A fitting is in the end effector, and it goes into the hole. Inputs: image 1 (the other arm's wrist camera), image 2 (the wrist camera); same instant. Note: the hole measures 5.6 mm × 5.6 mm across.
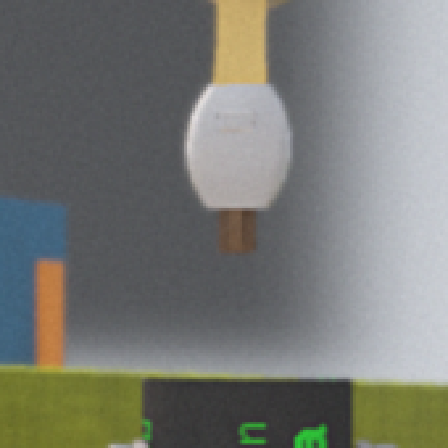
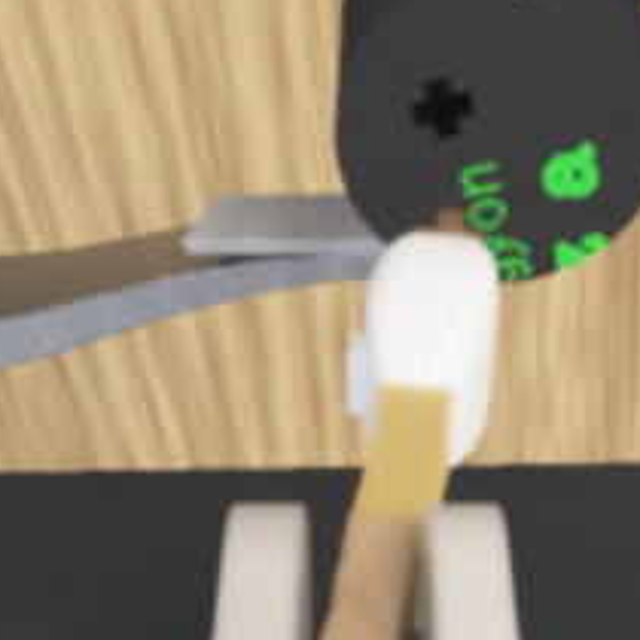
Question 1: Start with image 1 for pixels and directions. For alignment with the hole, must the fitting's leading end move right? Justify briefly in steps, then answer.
Tip at (236, 252), hole at (225, 378)
Gap along the axis ≈ 18.6 mm
Pushed straight in, it lands at (236, 378)
Its miss has a component of 11.1 px right
Scale that way ≈ 6.89 px/mm
Offset = 11.1 / 6.89 = 1.6 mm
Answer: No
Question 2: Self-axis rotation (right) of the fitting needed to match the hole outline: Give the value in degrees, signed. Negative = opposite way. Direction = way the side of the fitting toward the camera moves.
14
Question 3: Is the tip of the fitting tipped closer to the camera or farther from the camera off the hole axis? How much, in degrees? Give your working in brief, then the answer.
Tip at (236, 252)
30 mm back along its center line: (241, 41)
If it were straight, that would be at (237, 47)
The difference has a component of 7.1 px closer to the camera
At about 1.78 px/mm, that's 7.1 / 1.78 = 4.0 mm
Its back end leans asin(4.0 / 30) = 8° that way, so its tip points farther from the camera
Answer: 8 degrees farther
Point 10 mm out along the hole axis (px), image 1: (225, 310)
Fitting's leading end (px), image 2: (451, 237)
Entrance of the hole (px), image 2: (442, 109)
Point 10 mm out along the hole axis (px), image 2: (444, 165)
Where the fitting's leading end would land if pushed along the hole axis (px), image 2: (446, 126)
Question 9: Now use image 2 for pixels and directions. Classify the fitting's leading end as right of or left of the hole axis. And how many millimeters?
0.3 mm right
